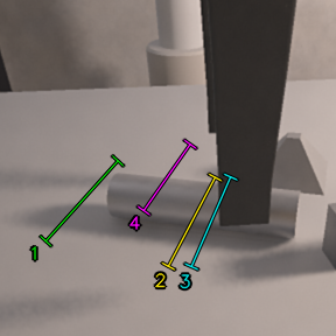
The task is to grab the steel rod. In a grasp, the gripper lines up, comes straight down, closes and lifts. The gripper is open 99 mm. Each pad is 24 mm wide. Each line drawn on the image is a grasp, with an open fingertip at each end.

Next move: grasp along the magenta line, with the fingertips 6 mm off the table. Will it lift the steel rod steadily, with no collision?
No
